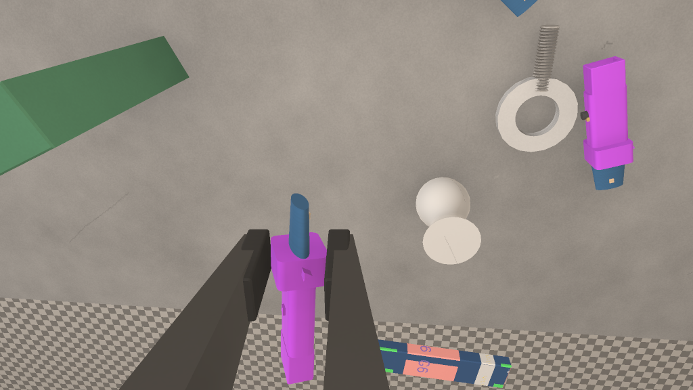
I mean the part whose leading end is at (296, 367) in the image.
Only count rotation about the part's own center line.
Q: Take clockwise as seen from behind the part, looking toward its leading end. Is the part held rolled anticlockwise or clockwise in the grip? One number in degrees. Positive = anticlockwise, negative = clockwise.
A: +18
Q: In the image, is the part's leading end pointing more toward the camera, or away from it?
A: away
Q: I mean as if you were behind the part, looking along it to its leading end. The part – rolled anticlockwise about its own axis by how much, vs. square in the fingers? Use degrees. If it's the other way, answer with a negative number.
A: +18
